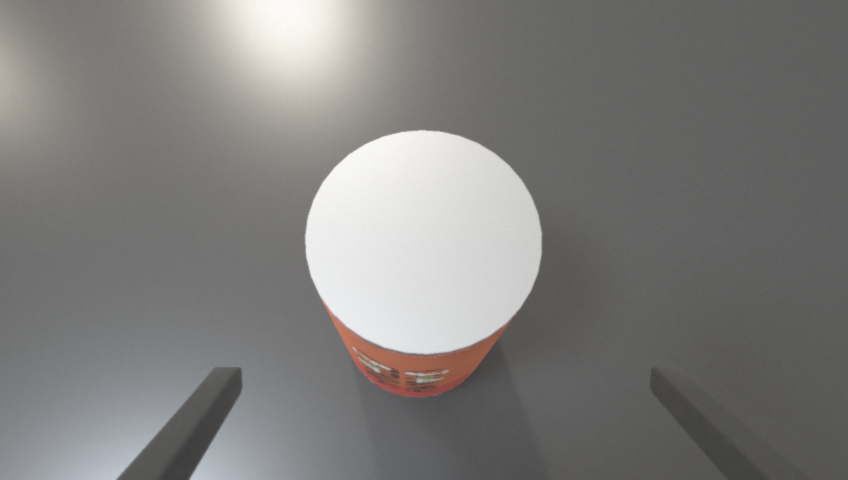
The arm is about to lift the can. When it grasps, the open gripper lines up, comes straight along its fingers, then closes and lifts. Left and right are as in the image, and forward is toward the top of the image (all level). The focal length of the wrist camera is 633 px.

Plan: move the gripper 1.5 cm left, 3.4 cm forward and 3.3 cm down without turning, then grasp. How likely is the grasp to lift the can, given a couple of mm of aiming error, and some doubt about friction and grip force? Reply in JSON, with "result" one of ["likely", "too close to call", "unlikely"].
{"result": "likely"}

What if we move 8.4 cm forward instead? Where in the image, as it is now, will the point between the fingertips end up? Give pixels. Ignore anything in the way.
(444, 81)

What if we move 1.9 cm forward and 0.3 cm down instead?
(446, 306)
